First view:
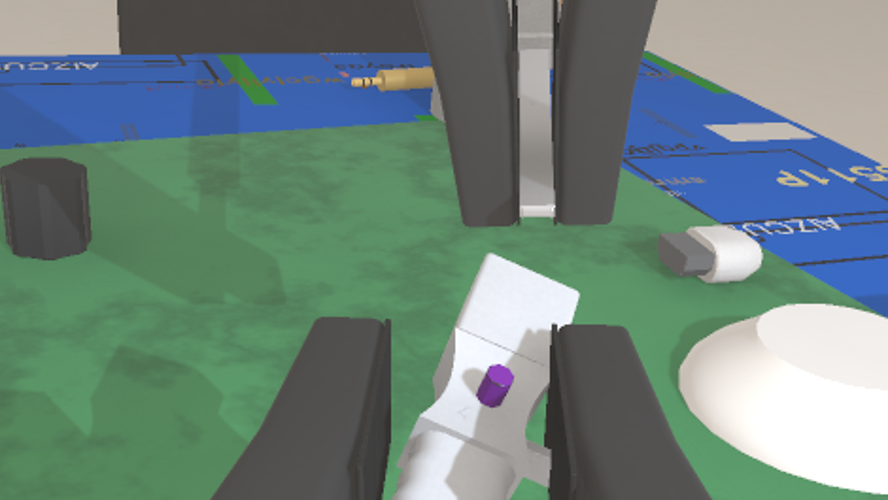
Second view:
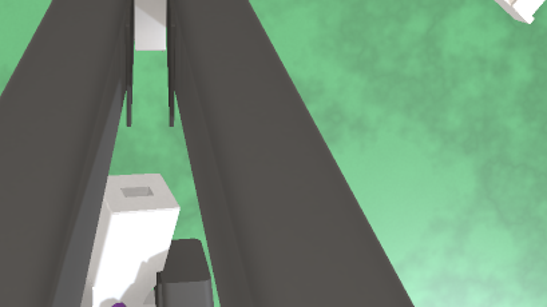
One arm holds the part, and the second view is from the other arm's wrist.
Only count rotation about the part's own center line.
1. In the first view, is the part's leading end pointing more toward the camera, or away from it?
Away
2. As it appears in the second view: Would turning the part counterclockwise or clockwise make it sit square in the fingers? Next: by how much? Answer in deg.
18 deg clockwise
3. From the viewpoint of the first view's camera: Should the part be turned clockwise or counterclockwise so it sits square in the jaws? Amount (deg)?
18 deg counterclockwise
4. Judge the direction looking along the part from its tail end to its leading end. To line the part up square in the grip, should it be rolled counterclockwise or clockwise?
Counterclockwise
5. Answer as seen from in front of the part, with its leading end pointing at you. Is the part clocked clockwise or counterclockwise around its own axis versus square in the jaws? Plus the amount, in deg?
18 deg counterclockwise
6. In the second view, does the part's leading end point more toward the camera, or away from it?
Toward
